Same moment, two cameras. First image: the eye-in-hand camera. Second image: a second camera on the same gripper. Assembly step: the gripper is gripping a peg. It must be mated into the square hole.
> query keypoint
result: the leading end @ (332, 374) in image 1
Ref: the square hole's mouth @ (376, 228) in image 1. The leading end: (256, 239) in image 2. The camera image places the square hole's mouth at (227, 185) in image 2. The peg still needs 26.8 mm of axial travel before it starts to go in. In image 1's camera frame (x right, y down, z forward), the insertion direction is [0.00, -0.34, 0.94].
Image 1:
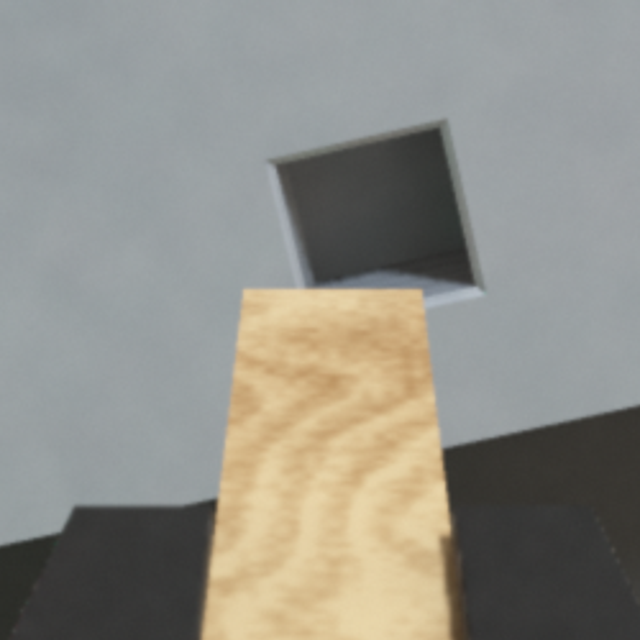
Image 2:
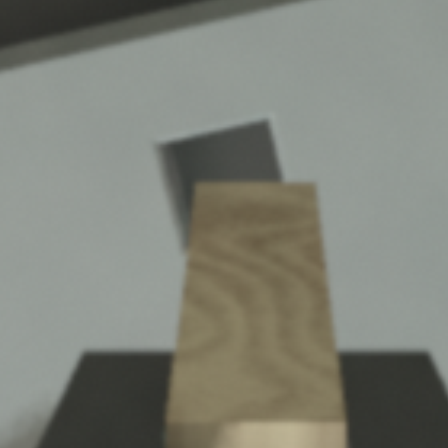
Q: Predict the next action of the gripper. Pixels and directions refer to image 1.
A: Roll the peg 13.2° counterclockwise, as seen from its tail end. Move the peg 3 mm right and 2 mm towards the camera. Then slide it straight in.
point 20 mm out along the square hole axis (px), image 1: (381, 308)
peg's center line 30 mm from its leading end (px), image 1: (332, 557)
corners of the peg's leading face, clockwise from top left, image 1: (243, 289), (421, 289), (419, 457), (245, 457)
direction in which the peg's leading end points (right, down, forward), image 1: [0.00, -0.34, 0.94]
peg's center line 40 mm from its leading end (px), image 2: (256, 408)
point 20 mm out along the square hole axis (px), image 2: (223, 240)
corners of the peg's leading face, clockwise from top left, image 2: (196, 182), (315, 182), (314, 295), (197, 295)
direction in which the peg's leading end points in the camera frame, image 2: [0.00, -0.34, 0.94]
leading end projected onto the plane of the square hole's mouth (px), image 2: (256, 165)
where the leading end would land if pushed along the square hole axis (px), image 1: (332, 258)
